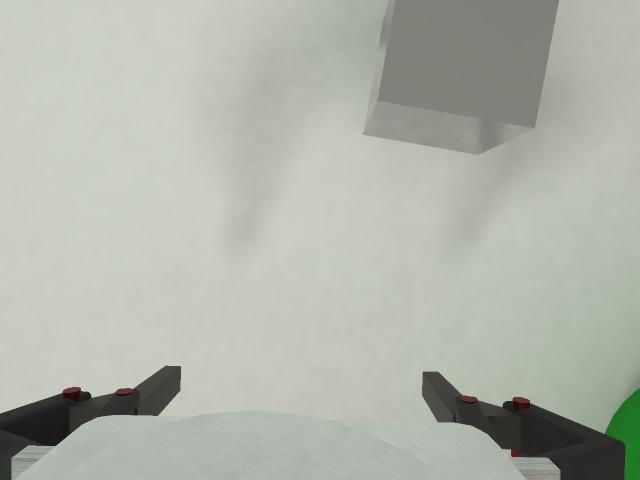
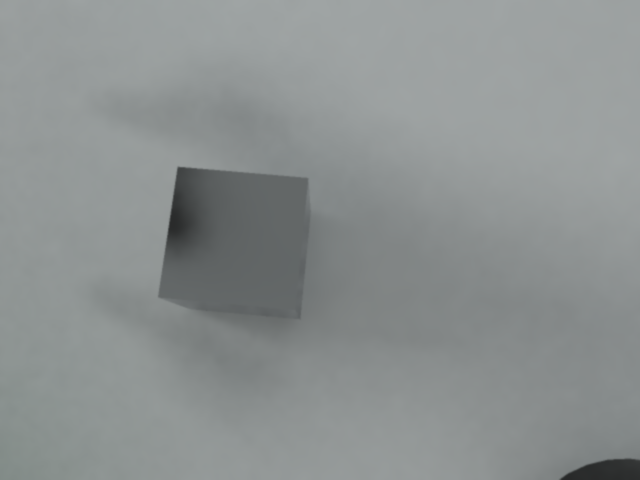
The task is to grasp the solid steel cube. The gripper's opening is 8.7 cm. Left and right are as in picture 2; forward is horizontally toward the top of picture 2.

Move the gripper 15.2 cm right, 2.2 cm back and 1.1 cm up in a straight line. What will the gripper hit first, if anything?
The solid steel cube
